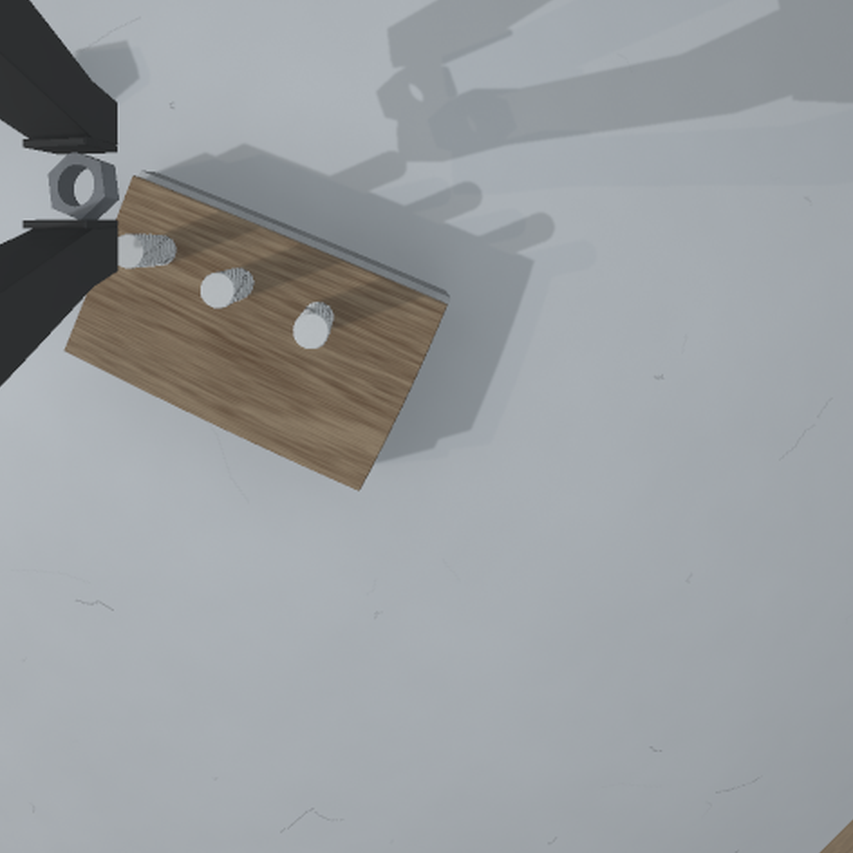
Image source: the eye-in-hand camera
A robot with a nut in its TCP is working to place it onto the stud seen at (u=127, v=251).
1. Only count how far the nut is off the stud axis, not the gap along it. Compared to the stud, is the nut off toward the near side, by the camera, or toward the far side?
Toward the far side, 6.6 mm.
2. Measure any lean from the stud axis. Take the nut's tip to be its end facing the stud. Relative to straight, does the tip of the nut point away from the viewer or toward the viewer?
toward
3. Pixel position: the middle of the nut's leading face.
(91, 188)
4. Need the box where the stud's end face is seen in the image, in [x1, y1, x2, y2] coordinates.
[111, 234, 144, 268]
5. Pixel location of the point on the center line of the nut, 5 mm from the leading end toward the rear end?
(80, 186)
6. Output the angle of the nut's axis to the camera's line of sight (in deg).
30°
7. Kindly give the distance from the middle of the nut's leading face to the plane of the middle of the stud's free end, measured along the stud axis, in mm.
9.0 mm
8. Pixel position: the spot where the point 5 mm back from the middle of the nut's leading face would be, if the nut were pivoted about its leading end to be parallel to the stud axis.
(83, 186)
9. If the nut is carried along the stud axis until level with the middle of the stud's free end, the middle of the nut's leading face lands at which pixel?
(105, 191)
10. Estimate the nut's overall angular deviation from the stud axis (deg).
9°
